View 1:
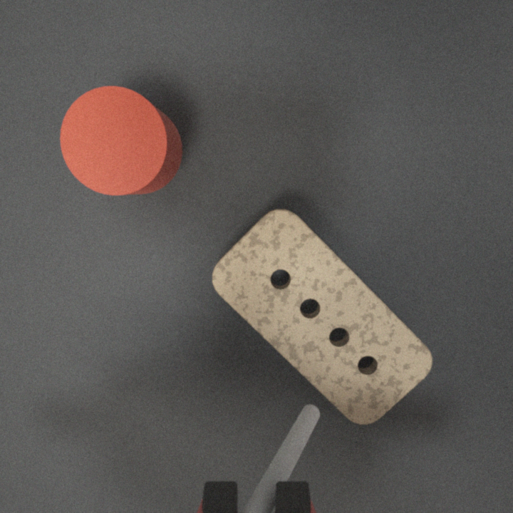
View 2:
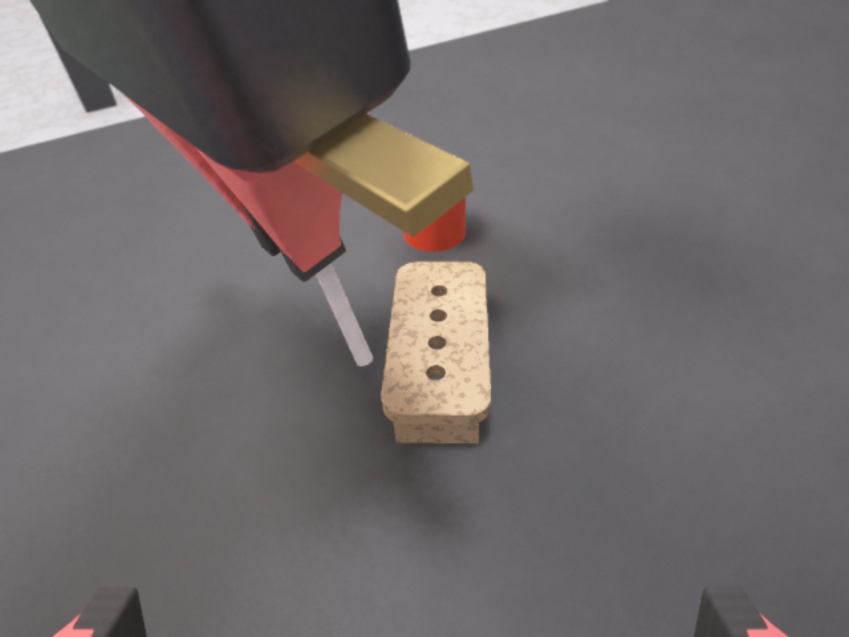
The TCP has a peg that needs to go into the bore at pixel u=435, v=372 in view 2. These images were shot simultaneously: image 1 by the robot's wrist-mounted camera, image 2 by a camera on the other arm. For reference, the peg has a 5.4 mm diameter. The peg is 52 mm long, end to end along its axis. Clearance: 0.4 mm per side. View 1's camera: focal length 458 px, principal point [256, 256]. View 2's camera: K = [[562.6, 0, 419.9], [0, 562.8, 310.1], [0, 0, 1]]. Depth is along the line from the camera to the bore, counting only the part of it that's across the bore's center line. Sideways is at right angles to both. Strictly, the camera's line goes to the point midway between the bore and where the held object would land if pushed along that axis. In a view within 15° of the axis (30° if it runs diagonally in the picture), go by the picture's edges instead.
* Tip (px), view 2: [365, 361]
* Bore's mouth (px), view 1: [367, 365]
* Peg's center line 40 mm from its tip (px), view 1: [265, 496]
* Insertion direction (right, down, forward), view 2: [0.05, 0.72, 0.69]
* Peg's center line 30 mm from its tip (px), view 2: [328, 279]
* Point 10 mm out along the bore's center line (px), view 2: [434, 351]
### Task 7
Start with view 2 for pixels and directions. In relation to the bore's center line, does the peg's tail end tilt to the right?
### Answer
No
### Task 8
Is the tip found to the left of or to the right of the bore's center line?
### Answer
Left
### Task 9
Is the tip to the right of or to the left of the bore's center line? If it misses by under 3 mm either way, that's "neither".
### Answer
Left
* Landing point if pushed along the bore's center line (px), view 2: [366, 366]
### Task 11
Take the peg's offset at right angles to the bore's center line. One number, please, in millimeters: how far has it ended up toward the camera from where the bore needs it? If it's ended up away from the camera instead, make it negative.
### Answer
-5.9 mm
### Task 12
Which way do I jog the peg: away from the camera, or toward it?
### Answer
toward
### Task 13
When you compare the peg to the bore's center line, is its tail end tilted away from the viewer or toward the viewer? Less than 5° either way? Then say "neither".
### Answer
Away
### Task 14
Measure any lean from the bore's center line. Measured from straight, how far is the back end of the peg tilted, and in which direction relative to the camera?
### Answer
17°, away from the camera
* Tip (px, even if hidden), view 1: [311, 412]
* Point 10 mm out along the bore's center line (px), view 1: [376, 378]
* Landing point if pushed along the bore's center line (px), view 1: [310, 408]
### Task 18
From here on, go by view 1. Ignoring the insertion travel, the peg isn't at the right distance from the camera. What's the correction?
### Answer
Bring it closer to the camera.
